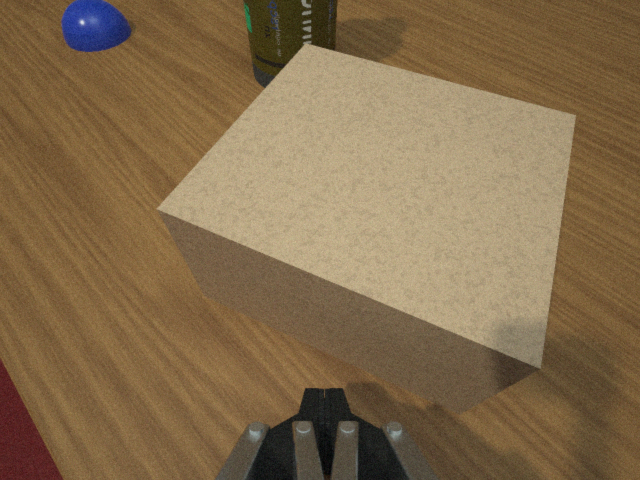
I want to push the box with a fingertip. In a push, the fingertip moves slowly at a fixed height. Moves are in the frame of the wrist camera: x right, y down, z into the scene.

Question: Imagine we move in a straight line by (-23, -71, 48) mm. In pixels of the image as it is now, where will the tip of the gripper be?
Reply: (278, 231)

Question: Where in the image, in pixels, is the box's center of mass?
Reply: (375, 212)

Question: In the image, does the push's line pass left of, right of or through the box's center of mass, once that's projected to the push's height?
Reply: Left of it

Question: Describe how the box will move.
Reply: It slides, and turns clockwise by about 25° (seen from above).

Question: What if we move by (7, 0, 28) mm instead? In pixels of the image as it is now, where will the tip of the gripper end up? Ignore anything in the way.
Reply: (339, 385)

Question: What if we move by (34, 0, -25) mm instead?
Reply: (429, 446)

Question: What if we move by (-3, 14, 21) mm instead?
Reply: (315, 420)

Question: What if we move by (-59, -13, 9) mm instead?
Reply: (182, 369)

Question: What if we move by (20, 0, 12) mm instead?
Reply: (370, 399)

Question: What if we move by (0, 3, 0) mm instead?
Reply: (323, 419)
